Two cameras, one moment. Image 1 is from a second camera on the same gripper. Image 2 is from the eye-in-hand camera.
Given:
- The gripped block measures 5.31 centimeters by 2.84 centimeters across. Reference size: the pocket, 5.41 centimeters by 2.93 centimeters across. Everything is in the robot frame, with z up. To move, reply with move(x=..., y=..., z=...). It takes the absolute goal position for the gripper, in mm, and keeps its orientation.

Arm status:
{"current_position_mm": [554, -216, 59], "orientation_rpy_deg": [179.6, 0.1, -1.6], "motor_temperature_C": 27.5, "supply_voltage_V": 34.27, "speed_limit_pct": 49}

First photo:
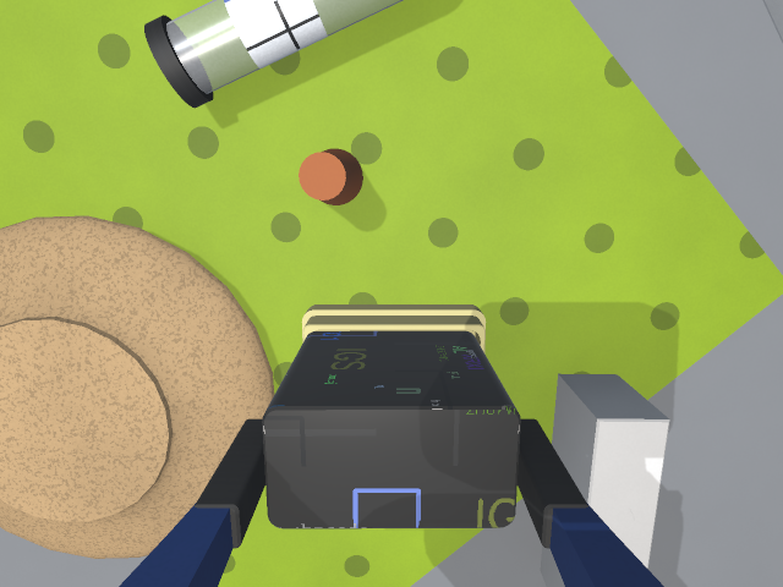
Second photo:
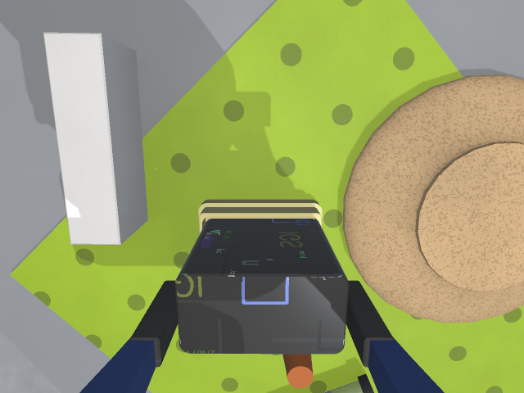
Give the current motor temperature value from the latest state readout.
27.5 C
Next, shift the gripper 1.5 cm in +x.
move(x=569, y=-216, z=59)
